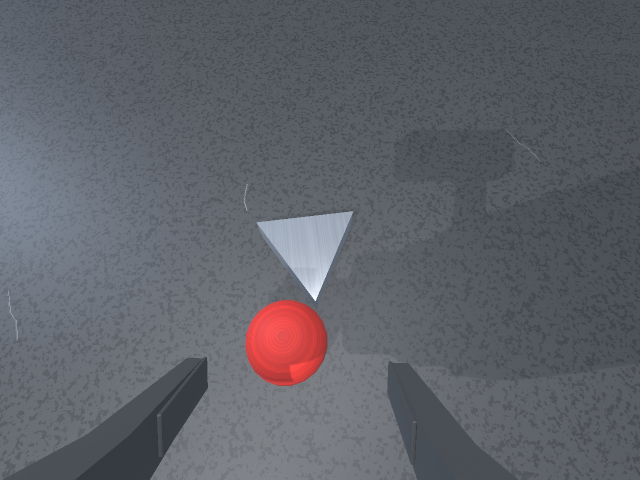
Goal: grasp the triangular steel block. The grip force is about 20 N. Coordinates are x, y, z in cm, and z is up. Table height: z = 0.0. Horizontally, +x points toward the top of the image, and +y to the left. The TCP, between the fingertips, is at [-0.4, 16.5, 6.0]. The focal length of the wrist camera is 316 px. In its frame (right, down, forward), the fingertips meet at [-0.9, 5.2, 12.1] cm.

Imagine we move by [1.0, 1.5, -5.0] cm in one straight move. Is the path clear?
Yes.
